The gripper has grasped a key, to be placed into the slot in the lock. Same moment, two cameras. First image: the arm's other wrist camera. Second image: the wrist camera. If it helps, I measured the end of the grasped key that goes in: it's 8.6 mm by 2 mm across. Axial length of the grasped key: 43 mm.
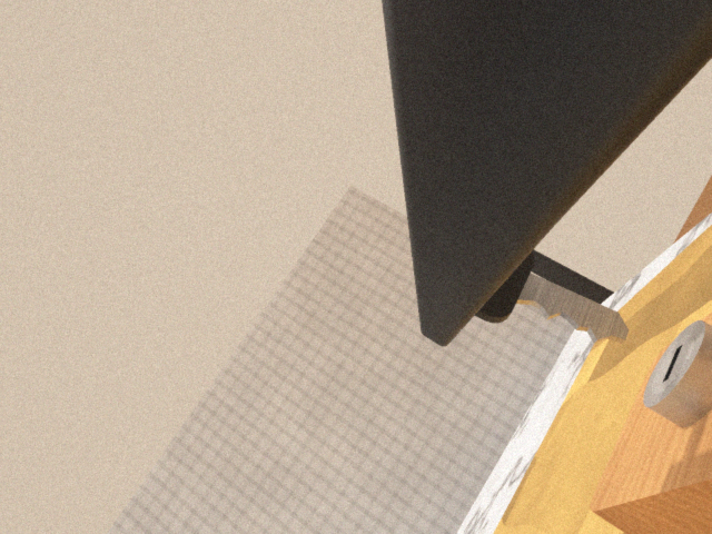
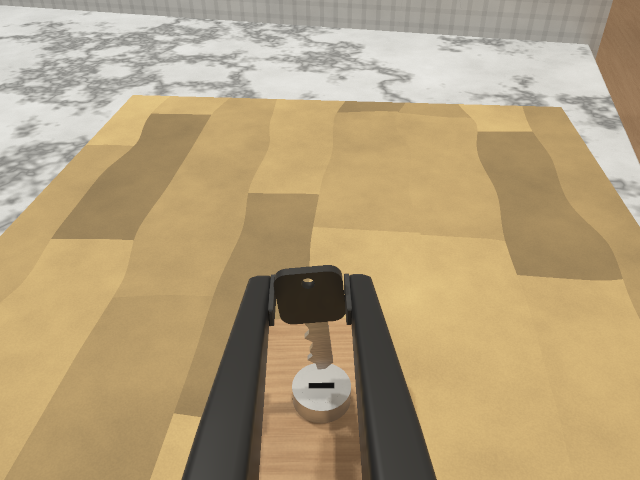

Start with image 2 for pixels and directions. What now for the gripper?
Tilt the key's tail end 5 deg right, pivoting on its tip. Then guide it straight in.
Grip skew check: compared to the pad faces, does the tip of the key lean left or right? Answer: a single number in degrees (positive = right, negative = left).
5
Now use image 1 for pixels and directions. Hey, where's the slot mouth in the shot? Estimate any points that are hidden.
[672, 363]
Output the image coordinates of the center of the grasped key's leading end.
[625, 336]
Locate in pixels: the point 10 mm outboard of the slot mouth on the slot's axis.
[625, 337]
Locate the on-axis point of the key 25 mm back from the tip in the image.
[512, 285]
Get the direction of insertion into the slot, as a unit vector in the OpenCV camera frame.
[0.82, 0.50, -0.29]
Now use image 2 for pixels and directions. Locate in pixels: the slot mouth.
[321, 385]
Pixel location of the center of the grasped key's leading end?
[321, 366]
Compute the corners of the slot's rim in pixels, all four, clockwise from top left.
[308, 383], [334, 382], [334, 388], [308, 388]
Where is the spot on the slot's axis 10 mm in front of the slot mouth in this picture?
[321, 366]
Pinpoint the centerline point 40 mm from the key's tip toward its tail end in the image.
[307, 278]
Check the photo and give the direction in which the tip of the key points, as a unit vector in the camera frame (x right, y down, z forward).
[0.10, 0.80, 0.60]
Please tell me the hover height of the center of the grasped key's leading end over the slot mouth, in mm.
10 mm
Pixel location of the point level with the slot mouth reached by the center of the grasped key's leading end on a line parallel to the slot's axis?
[321, 385]
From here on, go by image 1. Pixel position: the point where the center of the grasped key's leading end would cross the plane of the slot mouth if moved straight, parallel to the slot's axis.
[673, 363]
